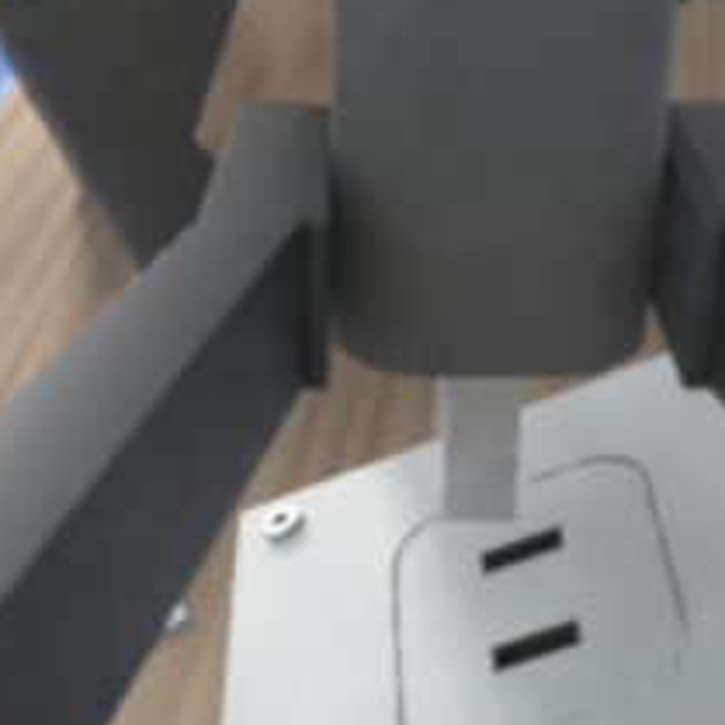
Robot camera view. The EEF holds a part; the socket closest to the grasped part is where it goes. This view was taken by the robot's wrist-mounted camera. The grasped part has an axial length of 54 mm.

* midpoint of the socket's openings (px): [528, 596]
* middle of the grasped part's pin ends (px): [472, 478]
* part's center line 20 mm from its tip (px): [481, 287]
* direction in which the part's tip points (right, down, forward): [0.00, 0.91, 0.42]
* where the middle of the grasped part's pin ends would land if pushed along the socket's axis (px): [503, 536]
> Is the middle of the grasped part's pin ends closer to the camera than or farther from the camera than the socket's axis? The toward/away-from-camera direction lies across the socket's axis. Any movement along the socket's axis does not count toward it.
farther
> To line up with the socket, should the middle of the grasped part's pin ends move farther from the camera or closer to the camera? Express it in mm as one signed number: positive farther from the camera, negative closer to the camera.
-9
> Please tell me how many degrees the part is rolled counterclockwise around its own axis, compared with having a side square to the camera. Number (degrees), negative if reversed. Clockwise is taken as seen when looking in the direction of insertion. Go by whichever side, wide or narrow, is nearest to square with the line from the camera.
6
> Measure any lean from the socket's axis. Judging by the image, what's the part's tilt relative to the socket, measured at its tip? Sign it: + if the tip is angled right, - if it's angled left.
-25°
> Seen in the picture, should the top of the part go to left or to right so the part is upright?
left
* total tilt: 25°
